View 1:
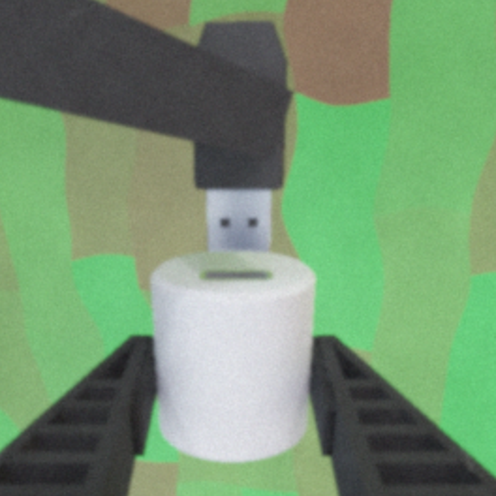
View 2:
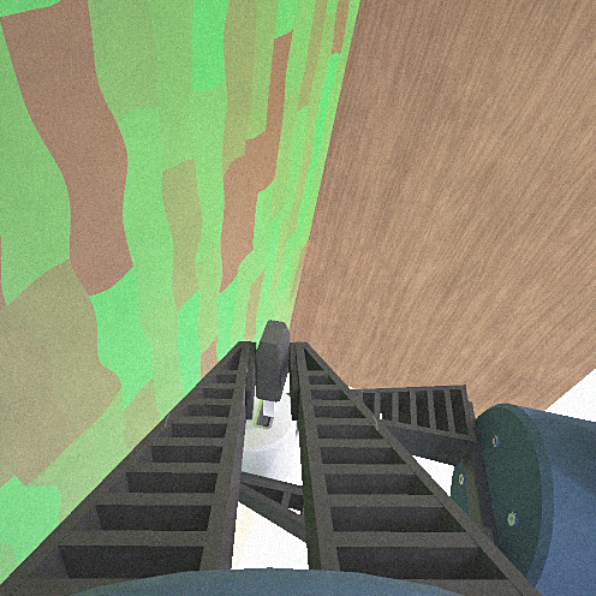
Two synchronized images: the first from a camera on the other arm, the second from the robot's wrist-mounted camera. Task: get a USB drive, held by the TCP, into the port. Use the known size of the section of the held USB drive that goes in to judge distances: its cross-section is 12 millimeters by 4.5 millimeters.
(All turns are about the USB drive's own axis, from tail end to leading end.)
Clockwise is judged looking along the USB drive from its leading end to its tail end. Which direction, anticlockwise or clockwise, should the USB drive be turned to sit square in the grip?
Clockwise
